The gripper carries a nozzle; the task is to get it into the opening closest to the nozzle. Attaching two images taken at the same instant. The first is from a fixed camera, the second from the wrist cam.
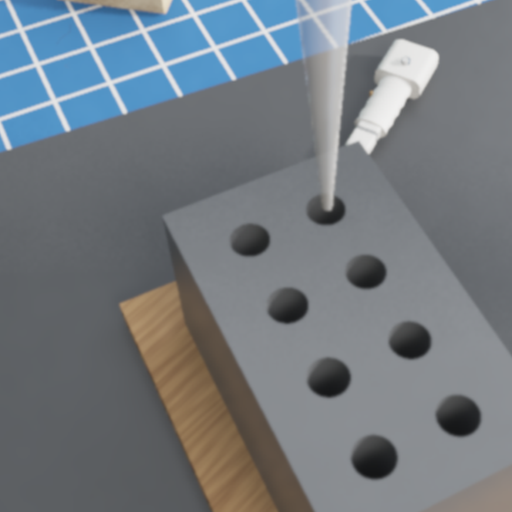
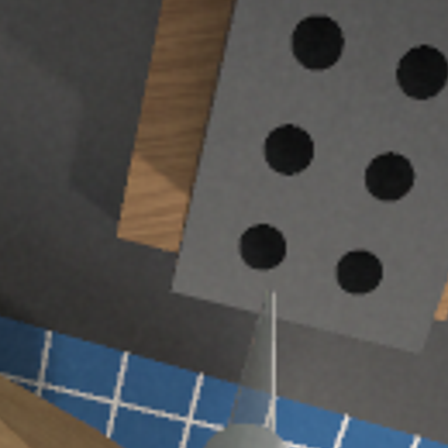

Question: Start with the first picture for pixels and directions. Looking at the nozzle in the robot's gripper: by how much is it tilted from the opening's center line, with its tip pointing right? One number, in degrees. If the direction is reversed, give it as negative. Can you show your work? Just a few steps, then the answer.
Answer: Tip at (326, 207)
30 mm back along its center line: (324, 77)
If it were straight, that would be at (330, 73)
The difference has a component of 5.7 px left
At about 7.37 px/mm, that's 5.7 / 7.37 = 0.8 mm
Its back end leans asin(0.8 / 30) = 2° that way, so its tip points right
Final answer: 2
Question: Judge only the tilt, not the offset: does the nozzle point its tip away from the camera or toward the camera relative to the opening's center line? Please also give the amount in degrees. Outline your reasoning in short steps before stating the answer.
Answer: If it were straight, the nozzle would be seen about 37° from end-on
It's seen about 36° from end-on
Its back end leans 37 - 36 = 1° toward the camera, so its tip points away from the camera
Final answer: away, 1°
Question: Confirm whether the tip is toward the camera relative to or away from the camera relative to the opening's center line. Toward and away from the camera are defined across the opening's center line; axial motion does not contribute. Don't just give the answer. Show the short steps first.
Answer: The first picture: tip at (326, 207), opening at (328, 377)
The second picture: tip at (270, 293), opening at (288, 150)
Let g be the gap along the axis, d the offset away from the first picture's camera, and s the offset to the right in the first picture
s ≈ -1.4 mm
In the first picture it looks 27.3 mm out along the axis: 0.45 g + 0.89 d + 0.01 s = 27.3
In the second picture it looks 21.6 mm out along the axis: 0.34 g - 0.7 d + 0.63 s = 21.6
Solving: g = 63.4 mm, d = -1.3 mm
Final answer: toward
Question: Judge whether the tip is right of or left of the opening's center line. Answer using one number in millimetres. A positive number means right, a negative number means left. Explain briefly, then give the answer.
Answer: Tip at (326, 207), opening at (328, 377)
Gap along the axis ≈ 63.2 mm
Pushed straight in, it lands at (322, 383)
Its miss has a component of 6.3 px left
Scale that way ≈ 4.59 px/mm
Offset = 6.3 / 4.59 = 1.4 mm
Final answer: -1.4
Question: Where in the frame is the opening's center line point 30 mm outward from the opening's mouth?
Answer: (331, 305)
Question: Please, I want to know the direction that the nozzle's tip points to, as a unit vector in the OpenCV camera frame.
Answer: [0.01, 0.56, 0.83]
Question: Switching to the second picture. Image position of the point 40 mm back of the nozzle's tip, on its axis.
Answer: (252, 421)
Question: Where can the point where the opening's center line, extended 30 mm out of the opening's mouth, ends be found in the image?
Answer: (286, 210)
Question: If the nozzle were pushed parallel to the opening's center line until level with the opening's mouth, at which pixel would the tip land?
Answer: (278, 150)
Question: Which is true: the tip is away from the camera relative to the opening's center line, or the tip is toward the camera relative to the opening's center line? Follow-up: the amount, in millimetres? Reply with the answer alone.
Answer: away, 0.3 mm
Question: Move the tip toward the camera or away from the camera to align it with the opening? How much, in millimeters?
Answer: toward, 0.3 mm
